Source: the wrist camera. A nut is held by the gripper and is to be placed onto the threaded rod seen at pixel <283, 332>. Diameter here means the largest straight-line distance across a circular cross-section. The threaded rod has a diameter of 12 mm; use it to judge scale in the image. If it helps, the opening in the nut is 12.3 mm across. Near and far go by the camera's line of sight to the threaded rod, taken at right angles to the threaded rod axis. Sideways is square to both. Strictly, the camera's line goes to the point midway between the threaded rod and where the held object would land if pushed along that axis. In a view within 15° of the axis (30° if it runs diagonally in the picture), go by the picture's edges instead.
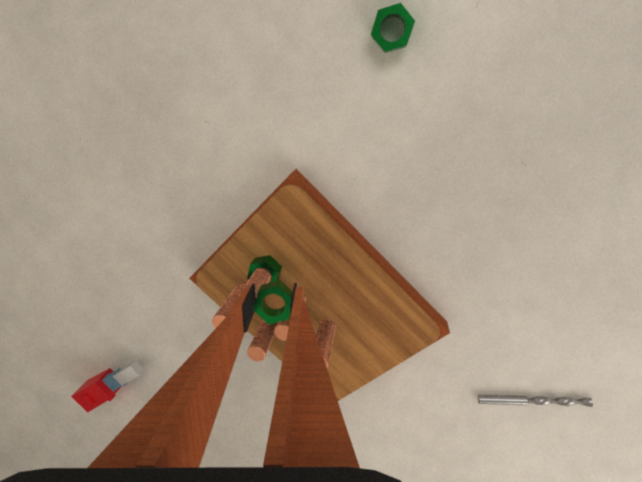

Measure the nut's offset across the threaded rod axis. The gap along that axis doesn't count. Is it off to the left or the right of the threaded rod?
left

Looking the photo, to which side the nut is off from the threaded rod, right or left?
Left

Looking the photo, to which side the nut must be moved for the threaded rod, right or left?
Right

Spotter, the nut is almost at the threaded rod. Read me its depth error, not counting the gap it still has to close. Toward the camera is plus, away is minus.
+22.7 mm

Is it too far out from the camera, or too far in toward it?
Too far in toward the camera, 22.7 mm.

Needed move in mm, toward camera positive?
-22.7 mm

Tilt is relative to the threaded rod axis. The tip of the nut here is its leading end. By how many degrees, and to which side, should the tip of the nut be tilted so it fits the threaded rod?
4° to the right

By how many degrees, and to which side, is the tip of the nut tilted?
4° to the left

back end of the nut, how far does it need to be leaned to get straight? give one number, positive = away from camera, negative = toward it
+15°

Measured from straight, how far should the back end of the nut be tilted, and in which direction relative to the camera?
15°, away from the camera

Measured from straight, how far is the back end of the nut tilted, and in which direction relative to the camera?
15°, toward the camera
